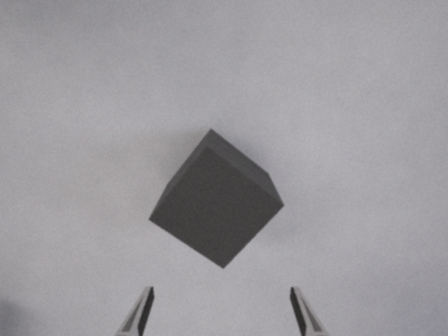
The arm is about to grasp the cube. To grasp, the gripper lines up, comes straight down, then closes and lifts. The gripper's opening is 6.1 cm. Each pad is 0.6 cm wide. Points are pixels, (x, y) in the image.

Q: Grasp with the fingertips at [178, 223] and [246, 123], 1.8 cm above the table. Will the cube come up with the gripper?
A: Yes
